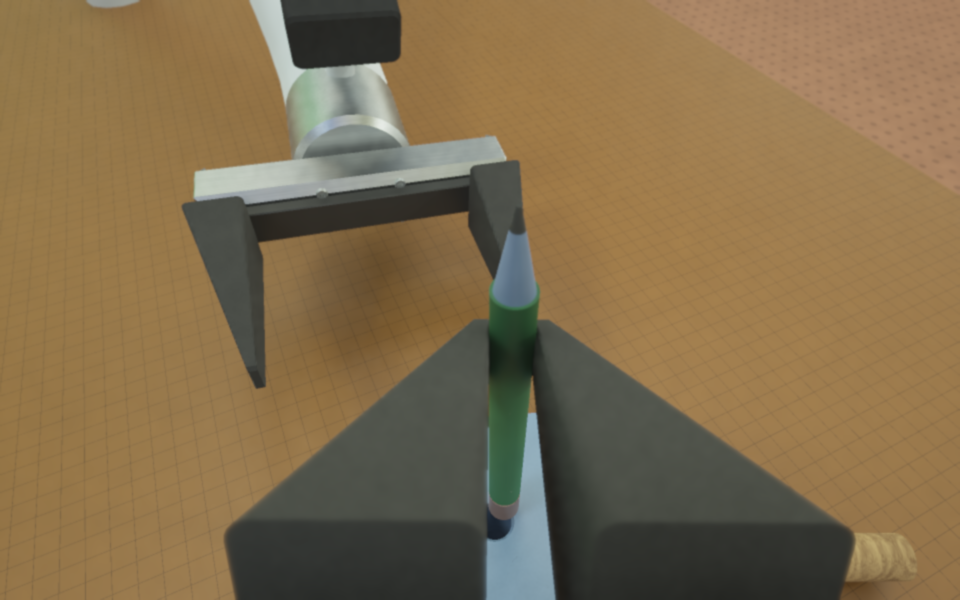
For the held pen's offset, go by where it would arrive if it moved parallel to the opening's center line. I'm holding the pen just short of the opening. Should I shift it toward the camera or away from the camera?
I should shift it toward the camera.
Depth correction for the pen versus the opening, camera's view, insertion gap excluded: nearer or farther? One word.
nearer
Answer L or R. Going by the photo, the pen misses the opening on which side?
R
